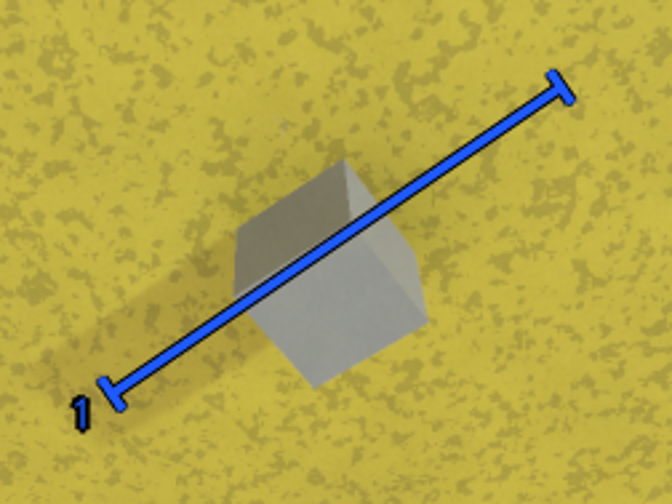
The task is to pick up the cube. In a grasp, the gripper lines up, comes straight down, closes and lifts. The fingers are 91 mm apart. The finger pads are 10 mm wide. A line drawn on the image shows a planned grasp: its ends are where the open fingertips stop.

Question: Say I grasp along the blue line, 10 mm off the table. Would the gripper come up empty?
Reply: No.
